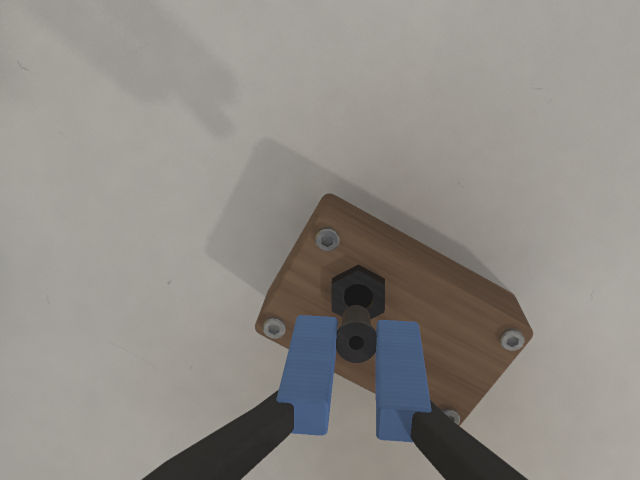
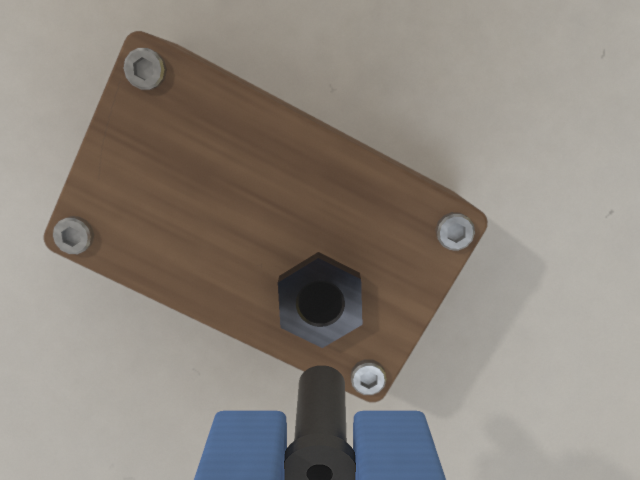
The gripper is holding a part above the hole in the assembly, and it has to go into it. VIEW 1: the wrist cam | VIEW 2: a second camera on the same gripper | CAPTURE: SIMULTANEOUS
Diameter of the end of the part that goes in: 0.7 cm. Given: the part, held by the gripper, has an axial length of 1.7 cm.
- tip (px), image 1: [356, 318]
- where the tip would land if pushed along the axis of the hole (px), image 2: [321, 329]
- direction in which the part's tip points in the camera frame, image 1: [0.06, -0.18, 0.98]
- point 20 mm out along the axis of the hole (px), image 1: [356, 334]
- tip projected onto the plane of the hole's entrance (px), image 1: [358, 282]
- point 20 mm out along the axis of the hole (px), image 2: [320, 349]

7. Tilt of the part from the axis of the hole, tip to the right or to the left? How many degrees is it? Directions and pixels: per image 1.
1.0 degrees left
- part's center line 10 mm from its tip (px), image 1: [356, 331]
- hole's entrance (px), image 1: [358, 298]

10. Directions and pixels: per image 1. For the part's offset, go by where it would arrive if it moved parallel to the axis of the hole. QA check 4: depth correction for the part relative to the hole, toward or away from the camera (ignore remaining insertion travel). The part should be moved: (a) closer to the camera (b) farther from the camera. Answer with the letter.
b
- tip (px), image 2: [321, 384]

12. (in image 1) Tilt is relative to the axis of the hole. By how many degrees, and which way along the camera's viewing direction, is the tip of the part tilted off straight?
11.1° away from the camera

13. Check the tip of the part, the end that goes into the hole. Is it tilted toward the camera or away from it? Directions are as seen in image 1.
Away from it
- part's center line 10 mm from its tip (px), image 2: [320, 431]
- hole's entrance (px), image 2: [320, 303]

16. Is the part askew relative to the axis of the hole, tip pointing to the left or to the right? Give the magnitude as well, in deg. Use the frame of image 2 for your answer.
1.1 degrees right
